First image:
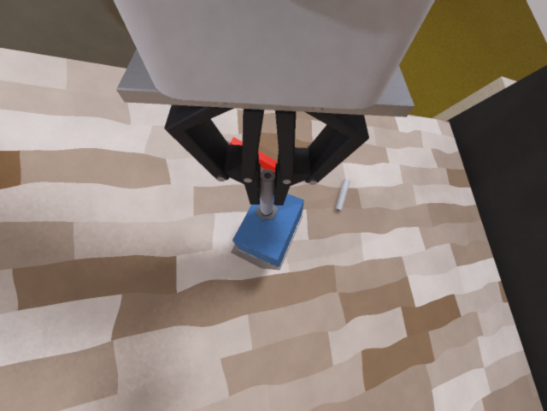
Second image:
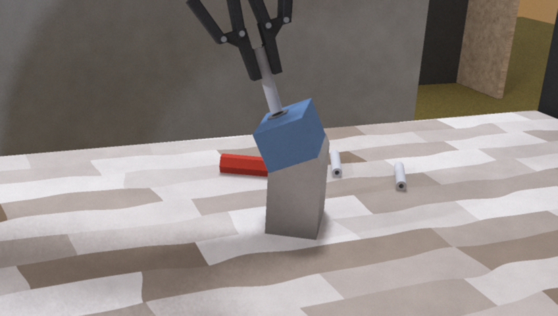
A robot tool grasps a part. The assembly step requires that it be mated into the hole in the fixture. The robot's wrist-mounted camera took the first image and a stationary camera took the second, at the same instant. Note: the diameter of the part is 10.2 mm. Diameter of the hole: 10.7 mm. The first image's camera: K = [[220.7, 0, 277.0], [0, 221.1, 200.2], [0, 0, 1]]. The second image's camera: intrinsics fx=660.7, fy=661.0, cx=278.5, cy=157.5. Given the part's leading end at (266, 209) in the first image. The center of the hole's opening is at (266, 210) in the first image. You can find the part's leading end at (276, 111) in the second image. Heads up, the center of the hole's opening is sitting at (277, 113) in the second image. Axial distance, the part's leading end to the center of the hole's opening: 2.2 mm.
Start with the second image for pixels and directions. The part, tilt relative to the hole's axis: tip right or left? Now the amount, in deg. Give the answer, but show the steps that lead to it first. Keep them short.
Tip at (276, 111)
50 mm back along its center line: (259, 52)
If it were straight, that would be at (253, 55)
The difference has a component of 6.1 px right
At about 1.24 px/mm, that's 6.1 / 1.24 = 4.9 mm
Its rear end leans asin(4.9 / 50) = 6° that way, so its tip points left
Answer: left, 6 deg
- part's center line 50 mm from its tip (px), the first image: (267, 178)
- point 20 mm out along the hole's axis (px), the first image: (264, 200)
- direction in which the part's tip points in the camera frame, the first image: [-0.06, 0.44, 0.89]
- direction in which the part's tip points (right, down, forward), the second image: [0.28, 0.93, 0.25]
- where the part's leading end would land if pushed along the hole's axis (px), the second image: (277, 113)
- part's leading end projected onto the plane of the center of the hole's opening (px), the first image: (266, 210)
